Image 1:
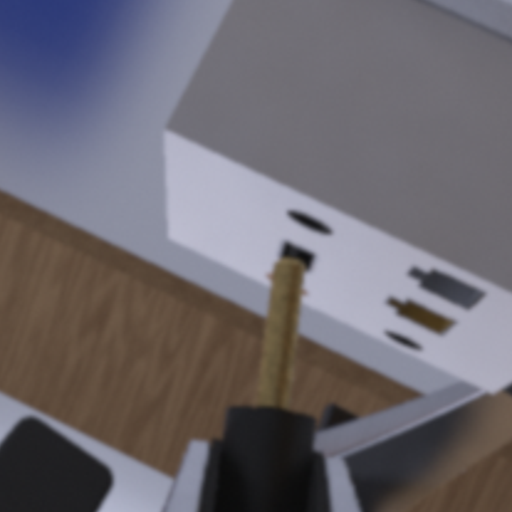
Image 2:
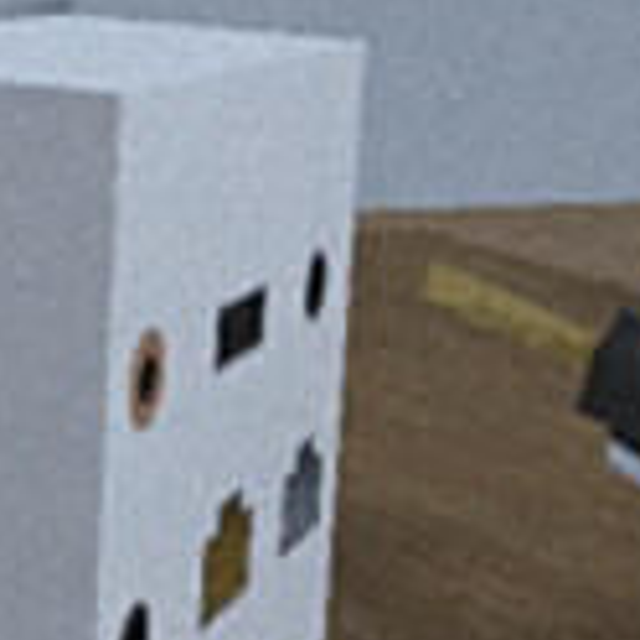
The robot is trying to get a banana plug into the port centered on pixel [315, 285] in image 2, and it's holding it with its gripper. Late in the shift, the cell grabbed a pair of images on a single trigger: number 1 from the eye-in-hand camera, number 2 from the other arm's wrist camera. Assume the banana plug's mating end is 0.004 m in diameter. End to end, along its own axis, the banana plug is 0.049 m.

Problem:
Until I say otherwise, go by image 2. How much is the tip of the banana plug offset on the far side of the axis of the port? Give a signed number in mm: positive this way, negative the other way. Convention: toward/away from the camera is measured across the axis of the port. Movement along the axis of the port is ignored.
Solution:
10
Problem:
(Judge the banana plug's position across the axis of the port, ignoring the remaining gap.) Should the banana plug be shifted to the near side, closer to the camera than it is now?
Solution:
Yes
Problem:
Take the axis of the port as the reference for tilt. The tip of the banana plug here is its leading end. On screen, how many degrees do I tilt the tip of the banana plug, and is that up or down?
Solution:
18°, down
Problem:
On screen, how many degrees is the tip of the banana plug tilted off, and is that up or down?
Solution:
18°, up
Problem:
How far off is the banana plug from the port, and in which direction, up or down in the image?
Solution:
2 mm up
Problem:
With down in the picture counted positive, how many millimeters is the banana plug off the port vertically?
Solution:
-2 mm
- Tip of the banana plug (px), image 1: (290, 261)
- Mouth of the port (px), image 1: (309, 222)
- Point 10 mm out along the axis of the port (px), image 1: (277, 291)
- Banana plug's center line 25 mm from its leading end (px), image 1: (264, 477)
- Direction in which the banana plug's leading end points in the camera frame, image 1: [0.11, -0.89, 0.44]
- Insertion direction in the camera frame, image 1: [0.41, -0.81, 0.43]
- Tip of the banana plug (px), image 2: (427, 278)
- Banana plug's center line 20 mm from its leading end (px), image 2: (618, 367)
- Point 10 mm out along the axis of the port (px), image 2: (420, 298)
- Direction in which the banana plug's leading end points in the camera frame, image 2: [-0.89, -0.42, 0.18]
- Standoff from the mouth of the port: 8 mm
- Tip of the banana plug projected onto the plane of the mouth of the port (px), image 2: (346, 269)
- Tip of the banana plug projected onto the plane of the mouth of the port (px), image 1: (316, 203)
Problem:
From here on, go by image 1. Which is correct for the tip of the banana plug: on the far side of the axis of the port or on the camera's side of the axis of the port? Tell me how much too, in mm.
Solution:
Camera's side, 10 mm
